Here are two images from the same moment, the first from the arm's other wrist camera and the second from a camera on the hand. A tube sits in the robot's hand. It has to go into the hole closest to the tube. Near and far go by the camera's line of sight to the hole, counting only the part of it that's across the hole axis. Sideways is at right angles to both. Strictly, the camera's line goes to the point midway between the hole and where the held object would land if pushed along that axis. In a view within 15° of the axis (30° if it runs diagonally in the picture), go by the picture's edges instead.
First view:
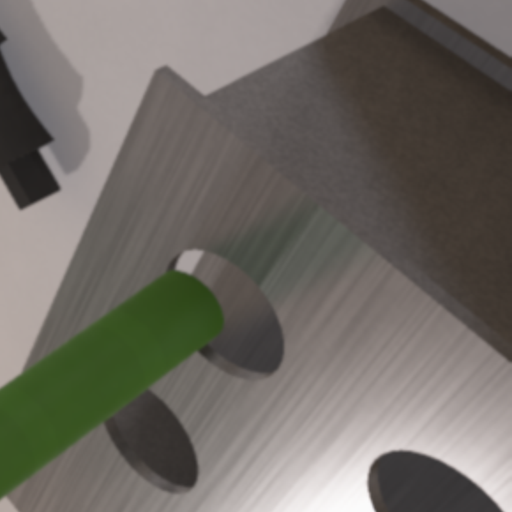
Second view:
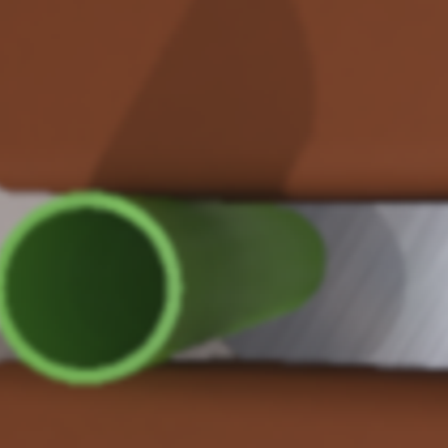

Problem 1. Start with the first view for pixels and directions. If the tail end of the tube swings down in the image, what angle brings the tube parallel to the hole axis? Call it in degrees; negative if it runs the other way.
-4
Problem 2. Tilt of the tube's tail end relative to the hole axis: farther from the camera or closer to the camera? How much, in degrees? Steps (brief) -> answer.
If it were straight, the tube would be seen about 52° from end-on
It's seen about 50° from end-on
Its tail end leans 52 - 50 = 2° closer to the camera, so its leading end points farther from the camera
So: closer, 2°
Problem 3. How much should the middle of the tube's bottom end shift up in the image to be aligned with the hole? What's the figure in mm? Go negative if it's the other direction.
-2.2
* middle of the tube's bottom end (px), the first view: [189, 304]
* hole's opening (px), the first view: [221, 314]
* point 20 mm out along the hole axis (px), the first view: [65, 410]
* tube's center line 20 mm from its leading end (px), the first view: [44, 409]
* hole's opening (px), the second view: [303, 281]
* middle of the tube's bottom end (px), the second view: [271, 260]
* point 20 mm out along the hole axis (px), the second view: [253, 280]
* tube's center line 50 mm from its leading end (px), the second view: [180, 274]
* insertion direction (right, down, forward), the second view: [0.36, -0.04, 0.93]
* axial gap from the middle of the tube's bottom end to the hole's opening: 2.0 mm
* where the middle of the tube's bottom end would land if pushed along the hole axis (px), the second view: [275, 260]
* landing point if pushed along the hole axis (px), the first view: [204, 295]
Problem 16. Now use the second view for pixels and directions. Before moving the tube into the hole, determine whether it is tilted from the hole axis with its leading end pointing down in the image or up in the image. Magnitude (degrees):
up, 1°
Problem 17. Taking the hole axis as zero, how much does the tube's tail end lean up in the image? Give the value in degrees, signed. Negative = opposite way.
-1
